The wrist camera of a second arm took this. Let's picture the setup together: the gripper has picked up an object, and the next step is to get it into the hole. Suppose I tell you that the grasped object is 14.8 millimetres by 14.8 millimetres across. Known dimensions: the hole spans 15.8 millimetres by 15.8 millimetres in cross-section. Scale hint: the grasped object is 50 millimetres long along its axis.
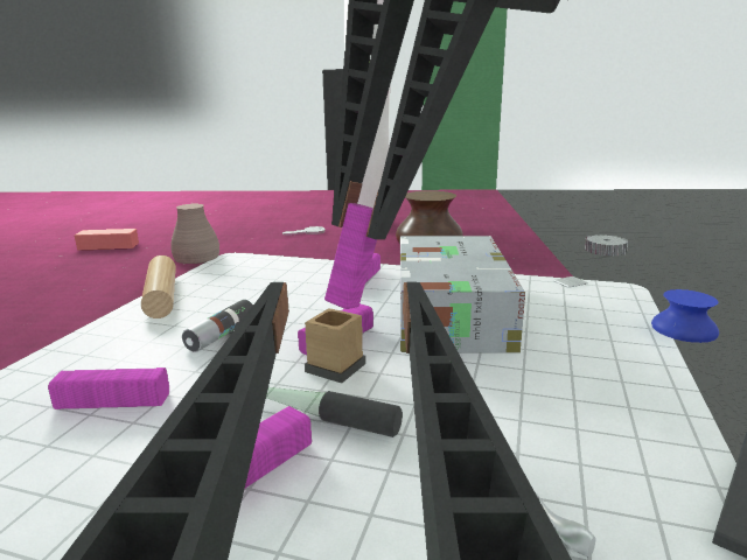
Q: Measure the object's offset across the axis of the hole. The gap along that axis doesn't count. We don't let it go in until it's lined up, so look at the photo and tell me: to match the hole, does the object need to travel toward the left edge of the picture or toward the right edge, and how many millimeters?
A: Toward the left edge, 4.4 mm
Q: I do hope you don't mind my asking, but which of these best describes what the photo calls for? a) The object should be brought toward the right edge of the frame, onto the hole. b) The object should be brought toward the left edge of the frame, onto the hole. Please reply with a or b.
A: b
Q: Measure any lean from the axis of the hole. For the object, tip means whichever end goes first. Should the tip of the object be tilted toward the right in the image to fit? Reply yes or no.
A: yes
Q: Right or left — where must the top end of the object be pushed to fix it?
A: It must be pushed to the left.
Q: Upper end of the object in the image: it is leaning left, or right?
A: right
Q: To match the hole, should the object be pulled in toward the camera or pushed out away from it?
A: Pushed out
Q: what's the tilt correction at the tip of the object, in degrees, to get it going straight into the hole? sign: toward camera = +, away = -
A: -6°
